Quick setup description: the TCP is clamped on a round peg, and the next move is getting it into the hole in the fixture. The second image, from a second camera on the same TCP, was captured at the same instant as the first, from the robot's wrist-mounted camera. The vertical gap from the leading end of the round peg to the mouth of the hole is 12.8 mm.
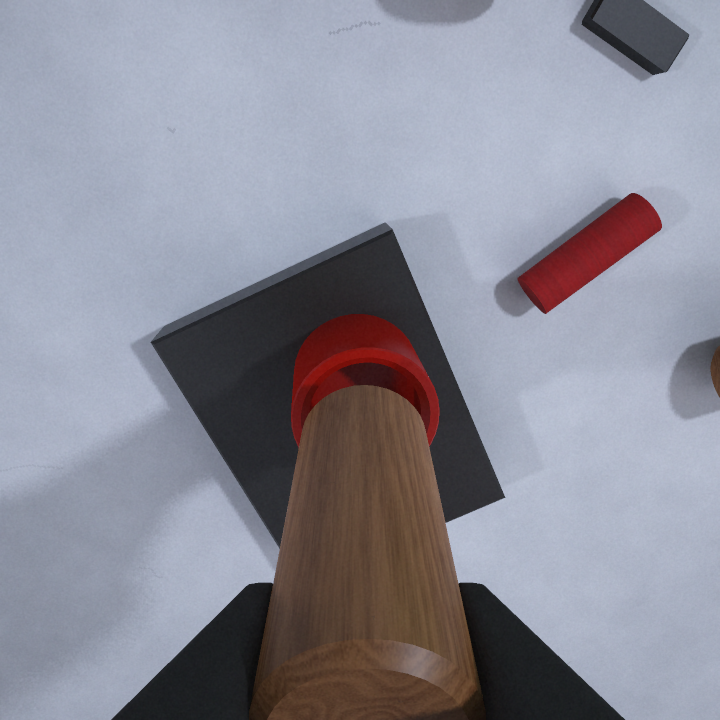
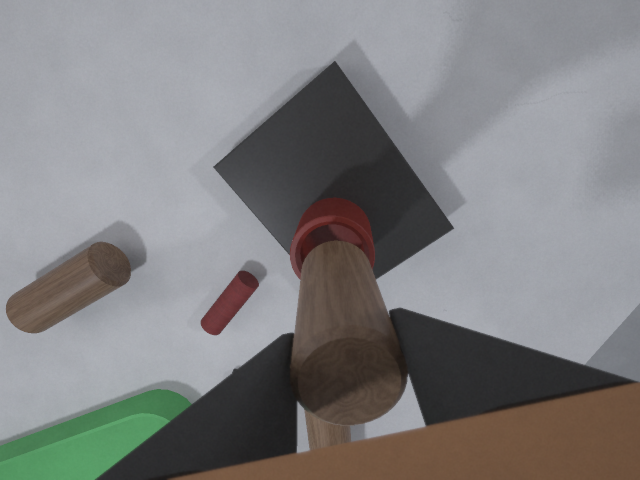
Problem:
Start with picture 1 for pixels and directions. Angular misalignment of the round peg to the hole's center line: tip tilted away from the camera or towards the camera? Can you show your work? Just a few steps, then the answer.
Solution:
Tip at (363, 437)
50 mm back along its center line: (366, 614)
If it were straight, that would be at (395, 601)
The difference has a component of 7.9 px away from the camera
At about 5.49 px/mm, that's 7.9 / 5.49 = 1.4 mm
Its back end leans asin(1.4 / 50) = 2° that way, so its tip points towards the camera
=> Towards
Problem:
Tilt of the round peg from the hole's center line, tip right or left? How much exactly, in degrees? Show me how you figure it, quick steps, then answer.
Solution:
Tip at (363, 437)
50 mm back along its center line: (366, 614)
If it were straight, that would be at (395, 601)
The difference has a component of 31.6 px left
At about 7.01 px/mm, that's 31.6 / 7.01 = 4.5 mm
Its back end leans asin(4.5 / 50) = 5° that way, so its tip points right
=> Right, 5 degrees
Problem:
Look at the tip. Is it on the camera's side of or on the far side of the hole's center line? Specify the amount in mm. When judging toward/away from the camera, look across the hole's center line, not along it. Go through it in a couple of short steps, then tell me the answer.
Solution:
Picture 1: tip at (363, 437), hole at (366, 418)
Picture 2: tip at (336, 272), hole at (332, 256)
Let g be the gap along the axis, d the offset away from picture 1's camera, and s the offset to the right in picture 1
s ≈ -1.4 mm
In picture 1 it looks 3.9 mm out along the axis: 0.45 g + 0.9 d + 0.01 s = 3.9
In picture 2 it looks 6.0 mm out along the axis: 0.39 g - 0.8 d + 0.44 s = 6.0
Solving: g = 12.8 mm, d = -2.0 mm
=> Camera's side, 2.0 mm
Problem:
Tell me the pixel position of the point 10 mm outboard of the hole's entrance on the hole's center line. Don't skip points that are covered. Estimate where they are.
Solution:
(370, 437)
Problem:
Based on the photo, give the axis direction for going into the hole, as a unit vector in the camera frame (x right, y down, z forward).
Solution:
[-0.08, -0.34, 0.94]
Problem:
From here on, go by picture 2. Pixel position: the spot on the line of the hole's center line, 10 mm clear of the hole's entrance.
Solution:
(331, 266)
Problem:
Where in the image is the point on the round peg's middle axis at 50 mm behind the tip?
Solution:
(344, 339)
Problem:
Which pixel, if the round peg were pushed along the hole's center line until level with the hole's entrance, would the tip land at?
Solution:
(336, 259)
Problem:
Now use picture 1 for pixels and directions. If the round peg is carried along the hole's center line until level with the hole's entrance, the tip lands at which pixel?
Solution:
(359, 412)
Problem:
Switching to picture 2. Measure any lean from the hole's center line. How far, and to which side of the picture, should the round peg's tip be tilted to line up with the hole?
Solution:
4° to the right
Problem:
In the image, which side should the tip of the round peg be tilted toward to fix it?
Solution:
Right
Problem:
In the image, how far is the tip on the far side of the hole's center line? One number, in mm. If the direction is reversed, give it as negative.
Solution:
1.1
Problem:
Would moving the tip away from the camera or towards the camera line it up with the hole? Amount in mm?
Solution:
Towards, 1.1 mm
